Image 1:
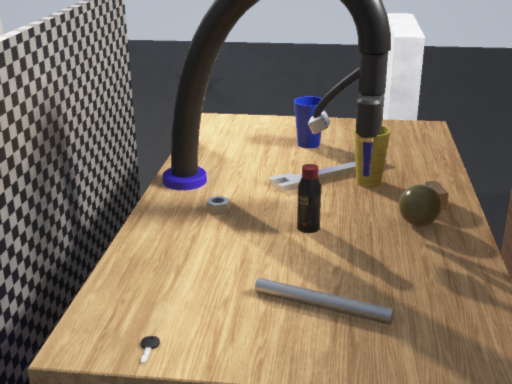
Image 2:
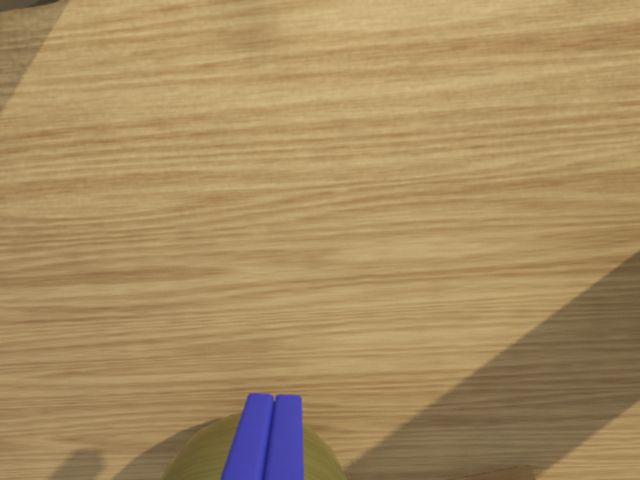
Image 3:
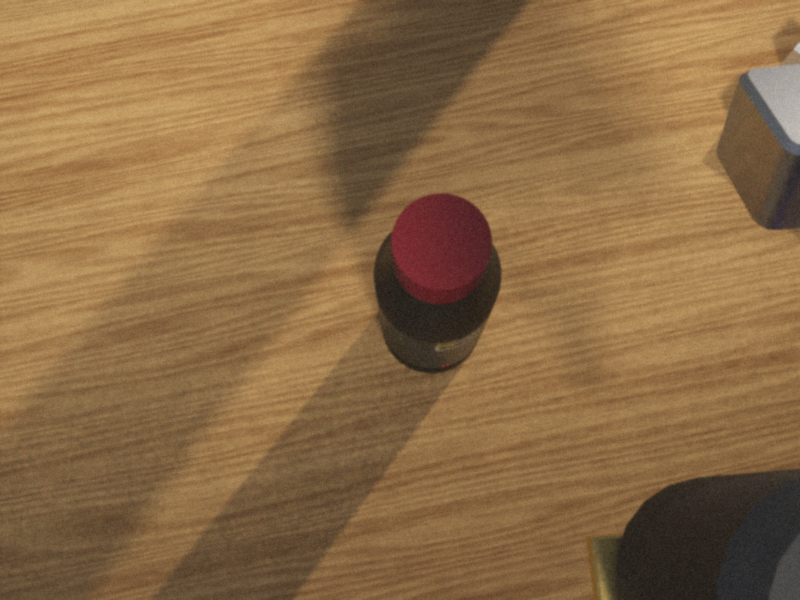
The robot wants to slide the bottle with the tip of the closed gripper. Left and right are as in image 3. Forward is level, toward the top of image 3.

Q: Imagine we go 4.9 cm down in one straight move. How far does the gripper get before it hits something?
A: All the way
